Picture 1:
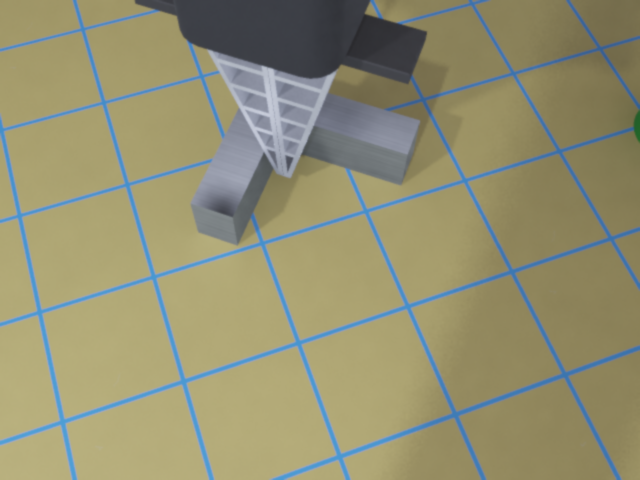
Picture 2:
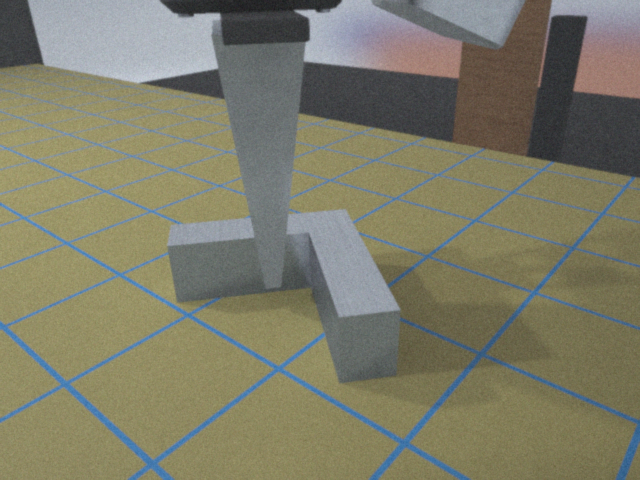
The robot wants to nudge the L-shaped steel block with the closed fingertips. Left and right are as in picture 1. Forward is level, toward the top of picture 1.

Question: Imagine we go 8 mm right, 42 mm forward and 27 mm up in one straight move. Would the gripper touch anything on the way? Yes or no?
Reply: Yes
